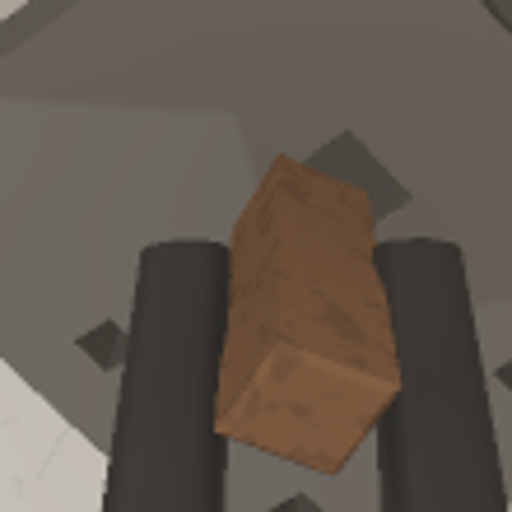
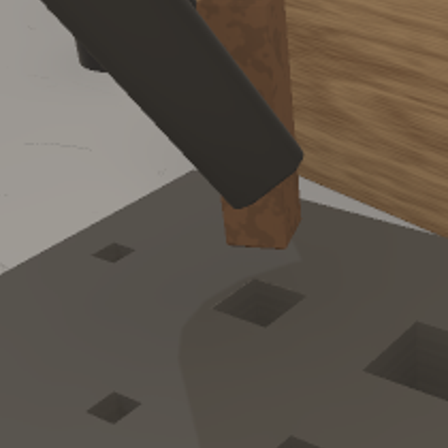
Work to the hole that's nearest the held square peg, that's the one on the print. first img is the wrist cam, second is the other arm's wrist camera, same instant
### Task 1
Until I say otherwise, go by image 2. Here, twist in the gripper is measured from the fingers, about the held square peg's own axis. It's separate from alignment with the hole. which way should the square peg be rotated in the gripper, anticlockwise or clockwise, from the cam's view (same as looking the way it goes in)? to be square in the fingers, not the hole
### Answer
anticlockwise

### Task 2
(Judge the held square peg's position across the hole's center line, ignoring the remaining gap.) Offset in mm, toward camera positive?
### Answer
-4.2 mm

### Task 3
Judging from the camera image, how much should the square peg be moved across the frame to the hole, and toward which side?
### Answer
1.9 mm toward the left

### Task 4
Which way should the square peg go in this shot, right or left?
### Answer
It should go left.

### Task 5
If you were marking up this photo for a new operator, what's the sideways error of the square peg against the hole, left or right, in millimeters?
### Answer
Right, 1.9 mm

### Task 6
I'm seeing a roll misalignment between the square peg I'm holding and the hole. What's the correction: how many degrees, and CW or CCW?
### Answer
22° CW

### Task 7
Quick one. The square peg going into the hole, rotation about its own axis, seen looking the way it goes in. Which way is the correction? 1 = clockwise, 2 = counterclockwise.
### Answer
1
